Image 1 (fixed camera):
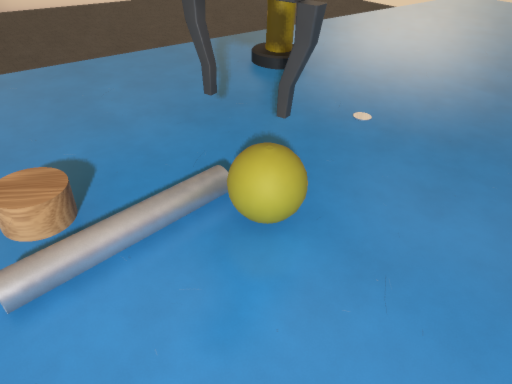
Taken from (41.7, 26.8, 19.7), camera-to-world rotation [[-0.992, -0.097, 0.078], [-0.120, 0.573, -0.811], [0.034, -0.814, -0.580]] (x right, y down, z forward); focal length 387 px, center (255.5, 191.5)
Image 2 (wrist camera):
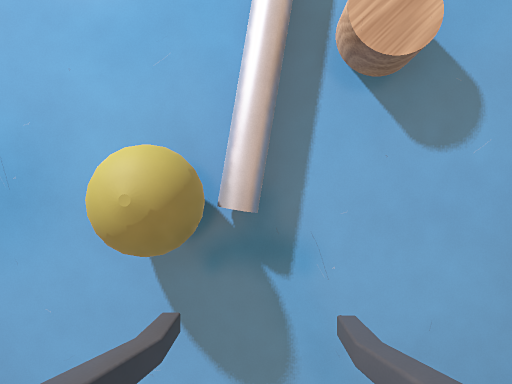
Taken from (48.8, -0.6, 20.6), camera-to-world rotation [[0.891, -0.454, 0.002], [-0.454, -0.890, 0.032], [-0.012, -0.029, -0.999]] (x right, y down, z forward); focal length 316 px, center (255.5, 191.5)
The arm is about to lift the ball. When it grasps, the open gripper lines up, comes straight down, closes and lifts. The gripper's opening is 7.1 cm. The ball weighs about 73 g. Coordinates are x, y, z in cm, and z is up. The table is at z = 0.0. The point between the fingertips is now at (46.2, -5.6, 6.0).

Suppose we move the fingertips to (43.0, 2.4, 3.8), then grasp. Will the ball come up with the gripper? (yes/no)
yes

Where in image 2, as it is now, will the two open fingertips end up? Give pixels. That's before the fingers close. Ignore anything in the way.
(72, 200) and (204, 201)

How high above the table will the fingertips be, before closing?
3.8 cm

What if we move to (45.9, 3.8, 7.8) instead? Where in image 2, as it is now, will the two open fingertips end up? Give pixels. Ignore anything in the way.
(62, 135) and (235, 137)

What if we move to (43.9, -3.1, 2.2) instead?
(142, 277) and (265, 279)
